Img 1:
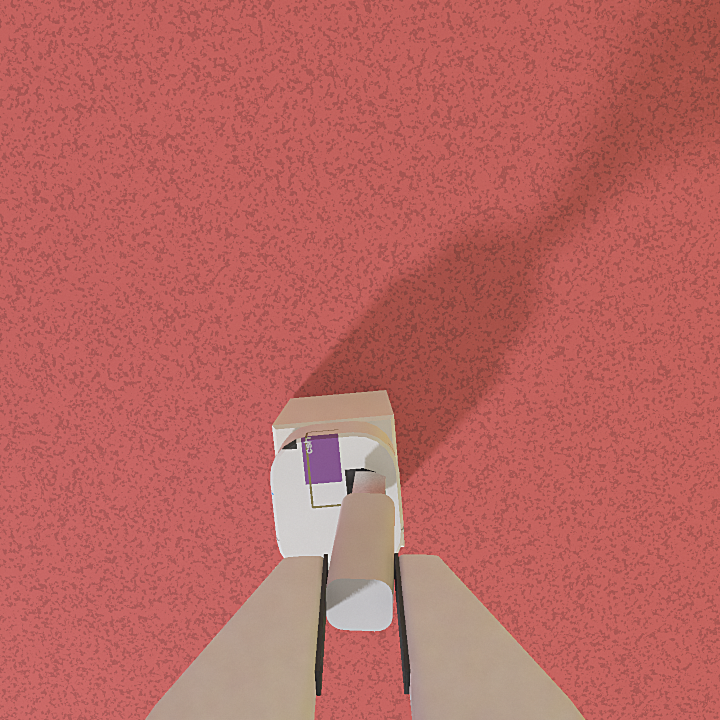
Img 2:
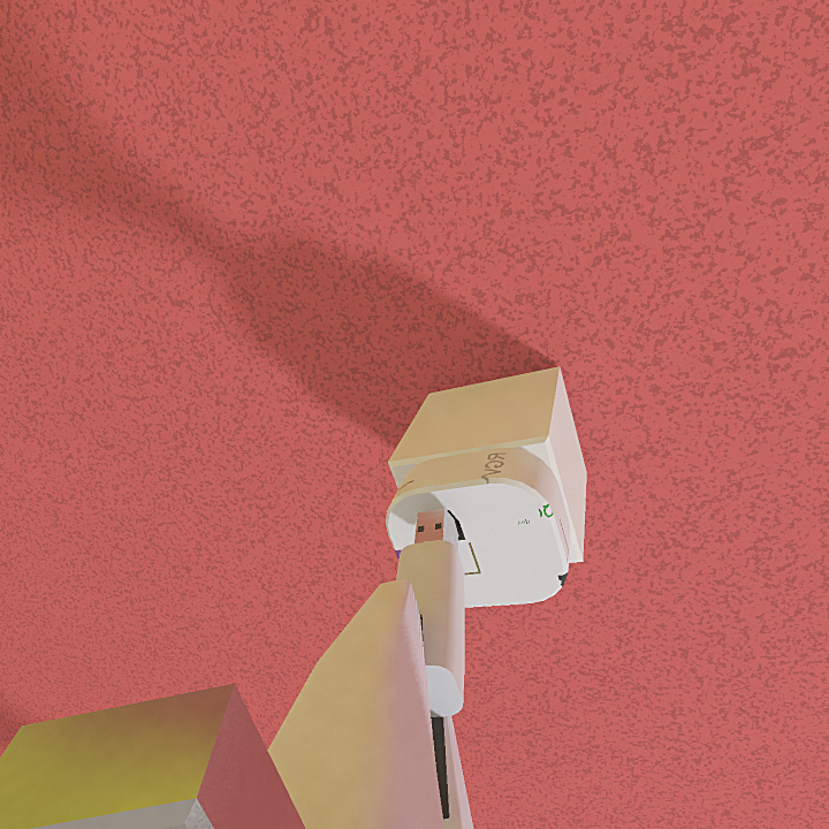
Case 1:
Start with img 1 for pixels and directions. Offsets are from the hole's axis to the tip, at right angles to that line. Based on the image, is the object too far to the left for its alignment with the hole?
No
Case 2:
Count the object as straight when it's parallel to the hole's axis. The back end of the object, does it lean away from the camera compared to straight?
Yes
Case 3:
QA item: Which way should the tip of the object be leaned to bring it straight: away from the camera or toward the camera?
The tip should be leaned 10° away from the camera.
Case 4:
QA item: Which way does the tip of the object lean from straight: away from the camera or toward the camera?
The tip leans 10° toward the camera.
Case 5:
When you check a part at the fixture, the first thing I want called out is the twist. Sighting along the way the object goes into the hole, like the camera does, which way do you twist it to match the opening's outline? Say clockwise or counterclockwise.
counterclockwise
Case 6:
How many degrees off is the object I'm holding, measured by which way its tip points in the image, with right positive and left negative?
5°
